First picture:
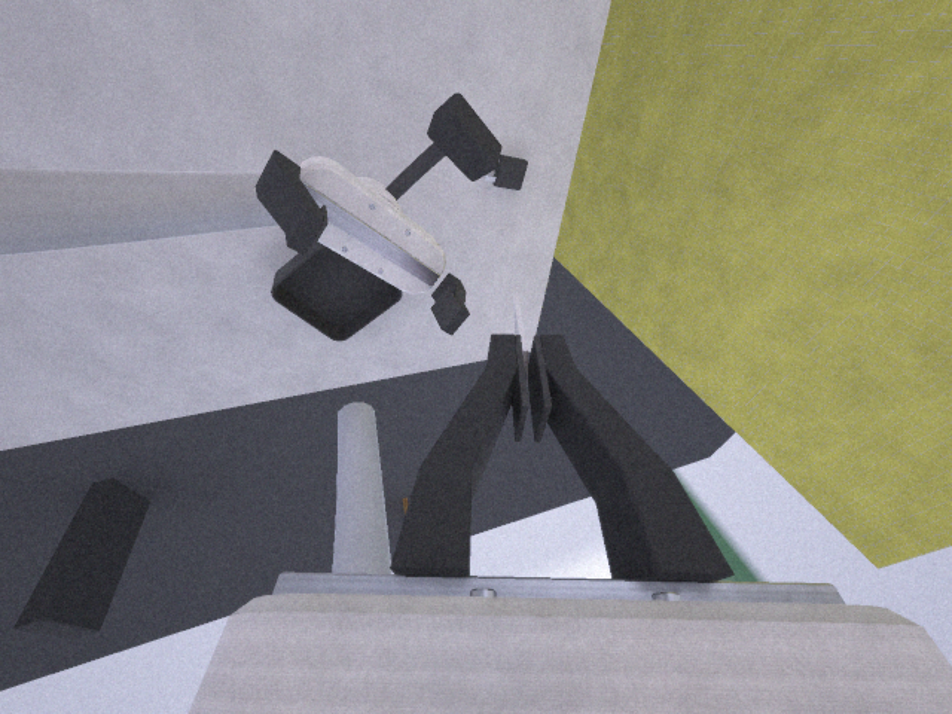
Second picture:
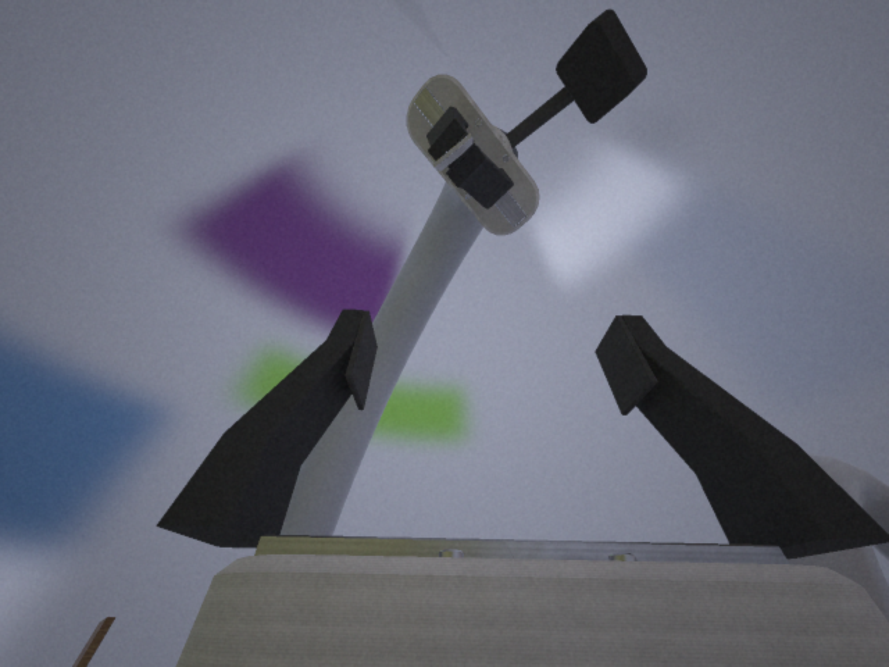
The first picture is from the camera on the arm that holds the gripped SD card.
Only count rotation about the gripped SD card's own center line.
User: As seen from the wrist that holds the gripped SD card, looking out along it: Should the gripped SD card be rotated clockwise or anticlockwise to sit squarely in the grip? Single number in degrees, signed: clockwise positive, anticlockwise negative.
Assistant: 8
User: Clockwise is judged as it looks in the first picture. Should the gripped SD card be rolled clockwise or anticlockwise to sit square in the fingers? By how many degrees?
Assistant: Clockwise, 8°
